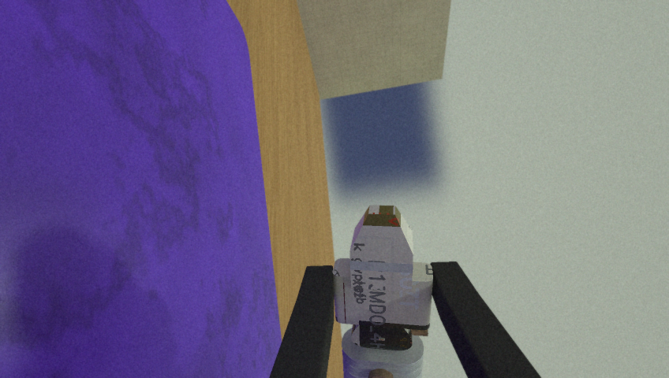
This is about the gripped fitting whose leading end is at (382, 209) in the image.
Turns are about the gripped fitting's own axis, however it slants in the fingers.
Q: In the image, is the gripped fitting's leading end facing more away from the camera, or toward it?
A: toward
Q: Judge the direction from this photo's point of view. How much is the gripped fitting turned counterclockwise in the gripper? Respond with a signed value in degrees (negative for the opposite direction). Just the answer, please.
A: -9.1
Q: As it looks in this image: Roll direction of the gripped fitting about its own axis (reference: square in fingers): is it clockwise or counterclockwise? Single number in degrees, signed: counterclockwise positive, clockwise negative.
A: -9.1
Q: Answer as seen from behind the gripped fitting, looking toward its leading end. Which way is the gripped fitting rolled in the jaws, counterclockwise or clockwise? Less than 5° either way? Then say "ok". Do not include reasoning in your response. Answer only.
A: counterclockwise
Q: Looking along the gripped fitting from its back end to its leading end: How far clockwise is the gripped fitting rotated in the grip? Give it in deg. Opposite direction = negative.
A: -9.1
